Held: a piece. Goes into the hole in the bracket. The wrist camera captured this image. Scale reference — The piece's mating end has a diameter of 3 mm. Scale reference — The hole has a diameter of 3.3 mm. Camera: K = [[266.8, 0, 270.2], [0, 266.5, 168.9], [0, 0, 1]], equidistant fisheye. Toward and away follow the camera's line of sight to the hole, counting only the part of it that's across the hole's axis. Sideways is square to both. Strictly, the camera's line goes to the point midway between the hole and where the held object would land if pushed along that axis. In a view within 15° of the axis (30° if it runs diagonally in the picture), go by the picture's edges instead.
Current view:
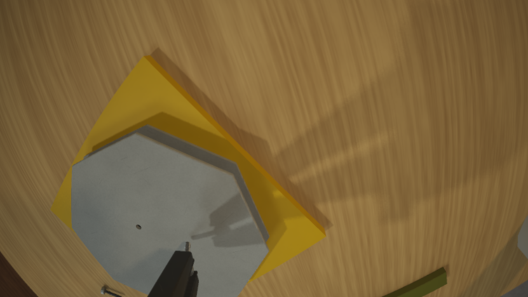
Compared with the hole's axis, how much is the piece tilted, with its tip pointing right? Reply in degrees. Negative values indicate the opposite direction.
-10.1
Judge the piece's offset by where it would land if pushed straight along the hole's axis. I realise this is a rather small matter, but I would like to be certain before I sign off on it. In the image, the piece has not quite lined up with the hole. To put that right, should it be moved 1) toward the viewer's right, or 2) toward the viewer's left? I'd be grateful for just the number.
2
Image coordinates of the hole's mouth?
(138, 227)
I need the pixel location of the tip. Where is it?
(187, 243)
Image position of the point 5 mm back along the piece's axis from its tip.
(187, 250)
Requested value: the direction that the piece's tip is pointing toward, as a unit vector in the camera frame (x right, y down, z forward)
[-0.18, -0.47, 0.86]
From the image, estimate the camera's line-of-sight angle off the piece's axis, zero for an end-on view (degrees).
44.0
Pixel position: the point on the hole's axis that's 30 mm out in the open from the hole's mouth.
(115, 266)
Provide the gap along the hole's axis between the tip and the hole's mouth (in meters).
0.0032
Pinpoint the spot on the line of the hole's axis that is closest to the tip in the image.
(136, 230)
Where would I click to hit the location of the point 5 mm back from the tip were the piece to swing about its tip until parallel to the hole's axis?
(185, 250)
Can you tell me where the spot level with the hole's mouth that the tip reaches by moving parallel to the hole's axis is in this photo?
(189, 239)
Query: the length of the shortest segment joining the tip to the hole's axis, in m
0.0290
